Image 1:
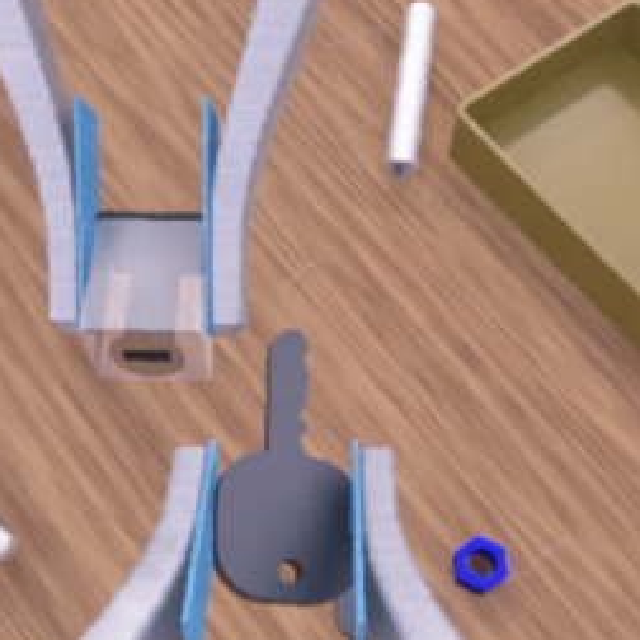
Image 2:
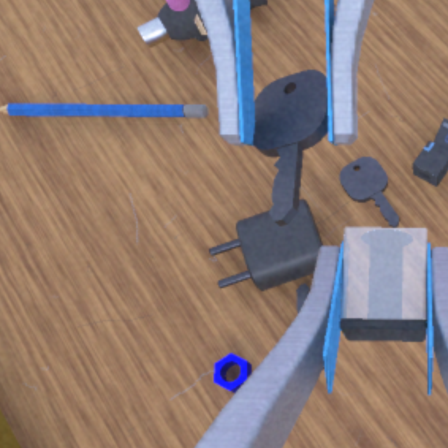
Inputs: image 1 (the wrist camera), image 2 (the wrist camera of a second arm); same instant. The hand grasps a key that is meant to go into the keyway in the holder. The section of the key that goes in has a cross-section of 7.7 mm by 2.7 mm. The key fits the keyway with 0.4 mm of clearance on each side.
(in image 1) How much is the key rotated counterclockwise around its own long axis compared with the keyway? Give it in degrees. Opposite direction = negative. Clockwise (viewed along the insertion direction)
-22

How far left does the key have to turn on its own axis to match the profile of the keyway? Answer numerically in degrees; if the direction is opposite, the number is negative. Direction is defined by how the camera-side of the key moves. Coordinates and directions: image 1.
22

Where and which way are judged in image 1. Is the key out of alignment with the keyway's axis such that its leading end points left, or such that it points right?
left

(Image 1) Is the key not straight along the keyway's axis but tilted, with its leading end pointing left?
yes

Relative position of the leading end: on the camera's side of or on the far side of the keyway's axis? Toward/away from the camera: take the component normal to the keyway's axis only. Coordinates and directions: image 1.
camera's side

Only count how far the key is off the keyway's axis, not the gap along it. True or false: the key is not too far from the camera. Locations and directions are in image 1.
True

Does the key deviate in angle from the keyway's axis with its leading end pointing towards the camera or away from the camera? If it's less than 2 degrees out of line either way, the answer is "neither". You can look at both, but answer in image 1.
towards

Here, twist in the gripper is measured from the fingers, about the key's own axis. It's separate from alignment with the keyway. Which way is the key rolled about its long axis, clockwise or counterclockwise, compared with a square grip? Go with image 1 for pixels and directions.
clockwise
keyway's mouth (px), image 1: (147, 355)
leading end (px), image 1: (290, 332)
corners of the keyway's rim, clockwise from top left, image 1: (121, 349), (169, 350), (172, 361), (125, 360)
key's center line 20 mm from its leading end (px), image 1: (289, 444)
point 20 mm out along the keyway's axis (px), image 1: (135, 455)
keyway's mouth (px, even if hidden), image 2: (386, 239)
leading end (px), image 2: (281, 223)
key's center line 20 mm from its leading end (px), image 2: (287, 156)
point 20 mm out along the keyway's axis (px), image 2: (388, 170)
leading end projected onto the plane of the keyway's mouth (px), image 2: (280, 225)
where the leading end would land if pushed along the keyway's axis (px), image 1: (290, 329)

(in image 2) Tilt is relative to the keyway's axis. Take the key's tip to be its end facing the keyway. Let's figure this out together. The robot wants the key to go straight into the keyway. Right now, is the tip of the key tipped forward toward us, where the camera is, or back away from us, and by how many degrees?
Forward toward us, 8 degrees.

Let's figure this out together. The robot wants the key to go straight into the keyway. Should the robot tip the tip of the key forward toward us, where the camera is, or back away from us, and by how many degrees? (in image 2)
Back away from us, 8 degrees.
